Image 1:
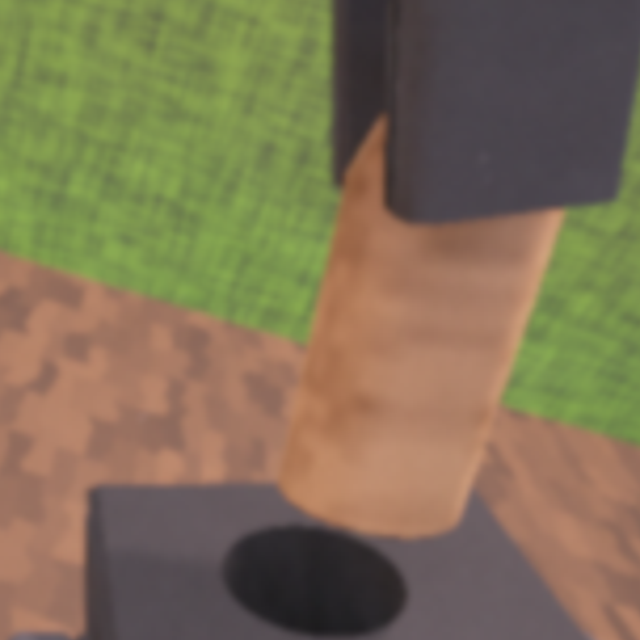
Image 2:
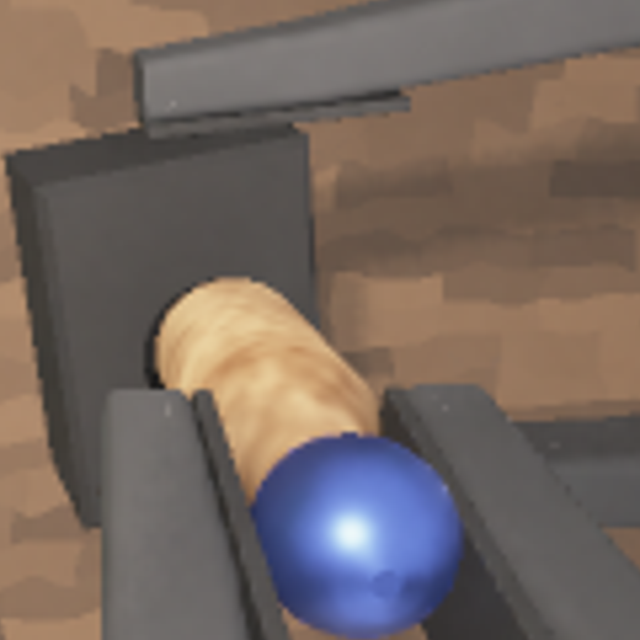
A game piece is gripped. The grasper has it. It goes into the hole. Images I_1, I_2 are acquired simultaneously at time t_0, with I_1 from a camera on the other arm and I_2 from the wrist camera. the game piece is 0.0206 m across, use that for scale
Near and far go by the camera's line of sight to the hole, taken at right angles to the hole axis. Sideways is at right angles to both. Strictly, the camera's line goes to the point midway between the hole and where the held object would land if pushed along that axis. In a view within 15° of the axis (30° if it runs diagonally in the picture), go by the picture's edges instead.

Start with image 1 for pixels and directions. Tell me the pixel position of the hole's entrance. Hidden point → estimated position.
(313, 577)

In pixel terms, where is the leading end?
(365, 499)

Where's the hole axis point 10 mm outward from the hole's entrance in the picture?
(328, 509)

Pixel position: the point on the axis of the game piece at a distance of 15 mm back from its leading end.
(400, 374)

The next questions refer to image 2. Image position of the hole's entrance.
(214, 351)

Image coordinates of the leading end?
(229, 349)

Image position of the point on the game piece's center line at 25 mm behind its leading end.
(271, 412)

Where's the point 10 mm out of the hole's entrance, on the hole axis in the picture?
(239, 376)

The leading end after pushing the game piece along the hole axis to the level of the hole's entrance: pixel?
(204, 324)

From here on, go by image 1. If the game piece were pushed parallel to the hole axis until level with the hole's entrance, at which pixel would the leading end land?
(347, 570)

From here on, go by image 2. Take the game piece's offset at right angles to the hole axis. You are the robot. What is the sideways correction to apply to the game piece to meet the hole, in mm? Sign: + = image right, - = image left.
+2.0 mm

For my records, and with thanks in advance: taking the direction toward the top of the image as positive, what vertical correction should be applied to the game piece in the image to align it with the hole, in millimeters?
-4.4 mm

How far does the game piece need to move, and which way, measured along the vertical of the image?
4.4 mm toward the bottom

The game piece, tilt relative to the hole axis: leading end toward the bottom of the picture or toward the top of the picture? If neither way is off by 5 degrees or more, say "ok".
ok

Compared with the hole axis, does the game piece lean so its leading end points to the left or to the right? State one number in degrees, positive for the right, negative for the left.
9

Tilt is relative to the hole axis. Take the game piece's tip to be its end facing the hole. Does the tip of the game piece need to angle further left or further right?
Further left

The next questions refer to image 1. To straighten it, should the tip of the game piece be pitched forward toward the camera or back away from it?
The tip should be pitched back away from the camera.
